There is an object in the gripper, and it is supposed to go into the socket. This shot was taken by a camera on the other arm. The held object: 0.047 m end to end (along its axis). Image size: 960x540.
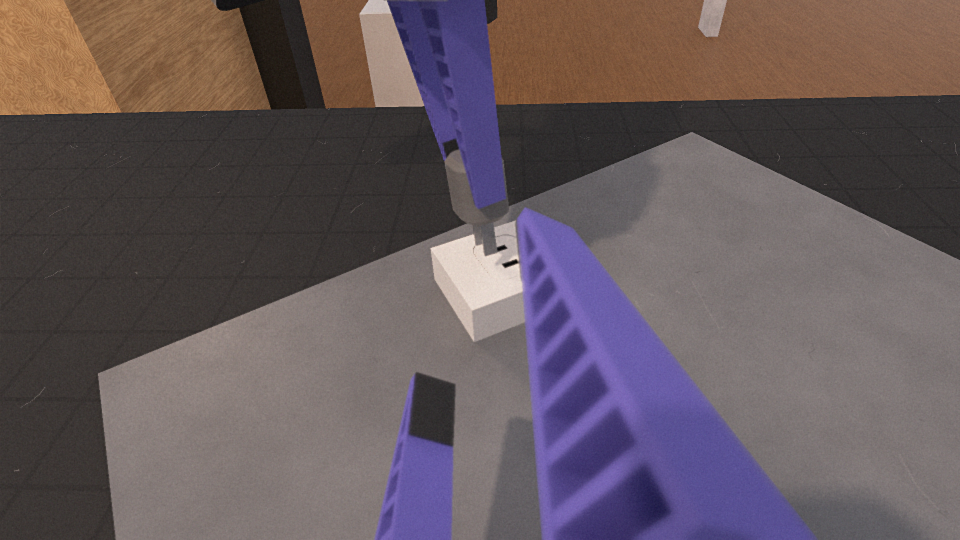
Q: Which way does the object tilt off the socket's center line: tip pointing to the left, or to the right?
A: Right
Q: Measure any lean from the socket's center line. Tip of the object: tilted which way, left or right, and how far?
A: 6° to the right
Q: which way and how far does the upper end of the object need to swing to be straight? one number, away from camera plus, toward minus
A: -12°
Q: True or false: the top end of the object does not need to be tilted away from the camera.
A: True
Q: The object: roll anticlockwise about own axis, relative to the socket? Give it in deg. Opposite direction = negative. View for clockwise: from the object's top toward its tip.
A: -5
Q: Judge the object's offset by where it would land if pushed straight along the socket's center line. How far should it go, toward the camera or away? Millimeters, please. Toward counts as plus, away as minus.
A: -4.3 mm
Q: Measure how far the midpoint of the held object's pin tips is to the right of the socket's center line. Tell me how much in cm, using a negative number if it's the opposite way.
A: -0.89
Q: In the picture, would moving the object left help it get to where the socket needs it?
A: No
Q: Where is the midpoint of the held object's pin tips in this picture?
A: (486, 249)
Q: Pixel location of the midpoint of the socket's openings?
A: (504, 256)
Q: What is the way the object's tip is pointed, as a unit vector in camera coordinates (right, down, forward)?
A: [0.14, 0.86, 0.49]
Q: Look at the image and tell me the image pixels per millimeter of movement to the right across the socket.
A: 2.0
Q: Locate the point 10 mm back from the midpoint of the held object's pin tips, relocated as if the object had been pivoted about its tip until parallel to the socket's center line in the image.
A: (485, 232)
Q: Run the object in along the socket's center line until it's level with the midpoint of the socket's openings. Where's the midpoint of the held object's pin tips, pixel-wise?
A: (486, 262)
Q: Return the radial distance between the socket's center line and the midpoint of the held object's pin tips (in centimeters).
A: 0.99
